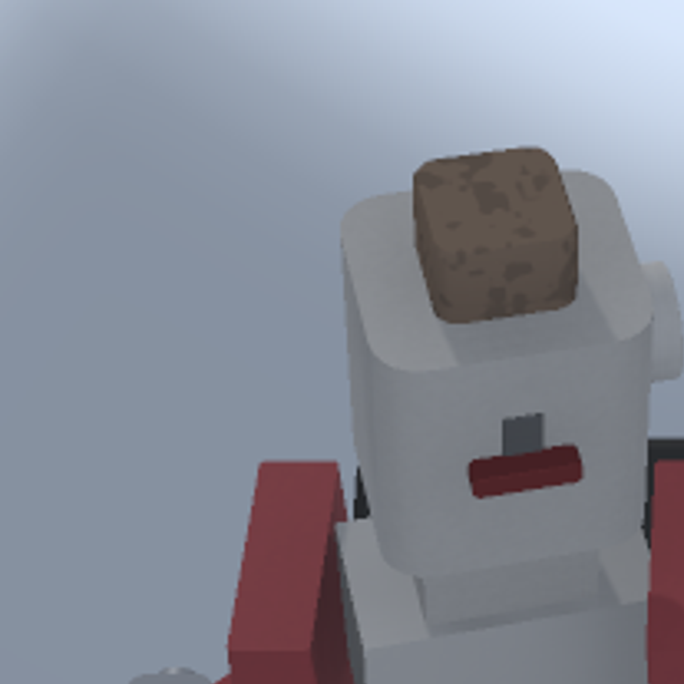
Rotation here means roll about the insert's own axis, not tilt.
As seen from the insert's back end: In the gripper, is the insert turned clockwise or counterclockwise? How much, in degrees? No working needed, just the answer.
16° clockwise

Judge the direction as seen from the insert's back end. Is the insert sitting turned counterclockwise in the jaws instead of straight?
No

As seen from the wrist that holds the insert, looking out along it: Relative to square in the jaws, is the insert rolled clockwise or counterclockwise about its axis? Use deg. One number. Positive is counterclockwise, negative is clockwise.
-16

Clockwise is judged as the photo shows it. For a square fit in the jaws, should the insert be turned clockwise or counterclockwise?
Clockwise
